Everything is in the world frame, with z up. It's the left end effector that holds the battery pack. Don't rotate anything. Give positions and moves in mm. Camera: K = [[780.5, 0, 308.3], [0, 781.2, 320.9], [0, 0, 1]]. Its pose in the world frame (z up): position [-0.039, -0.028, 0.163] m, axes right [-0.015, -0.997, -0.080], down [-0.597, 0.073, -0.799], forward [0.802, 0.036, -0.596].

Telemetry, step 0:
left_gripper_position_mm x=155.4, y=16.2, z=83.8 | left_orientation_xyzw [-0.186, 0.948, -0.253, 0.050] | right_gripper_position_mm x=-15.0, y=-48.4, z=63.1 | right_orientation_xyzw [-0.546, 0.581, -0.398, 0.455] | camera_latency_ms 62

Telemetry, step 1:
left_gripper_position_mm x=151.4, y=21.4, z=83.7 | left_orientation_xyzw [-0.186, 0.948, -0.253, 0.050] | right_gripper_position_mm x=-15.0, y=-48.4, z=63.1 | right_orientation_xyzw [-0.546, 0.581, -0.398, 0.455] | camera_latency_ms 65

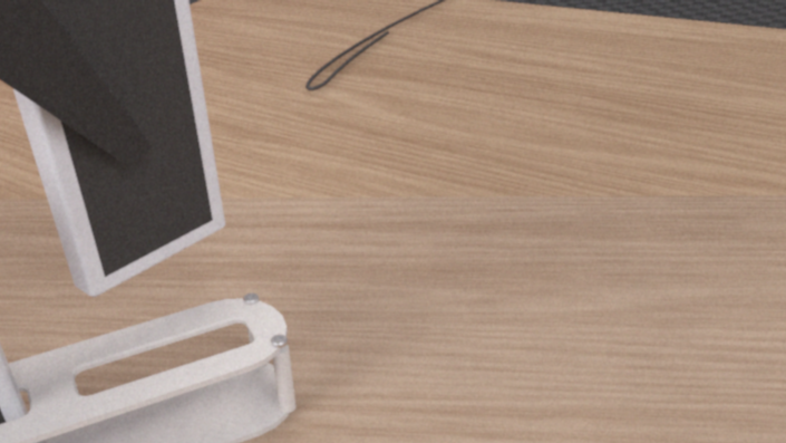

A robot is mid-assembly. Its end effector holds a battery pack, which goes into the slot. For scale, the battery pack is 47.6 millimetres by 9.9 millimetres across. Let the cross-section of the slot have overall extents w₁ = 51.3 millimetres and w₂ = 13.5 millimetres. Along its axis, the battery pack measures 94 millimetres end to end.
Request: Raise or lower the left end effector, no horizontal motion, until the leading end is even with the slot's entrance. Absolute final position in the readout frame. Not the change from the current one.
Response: x=151.4, y=21.4, z=62.6
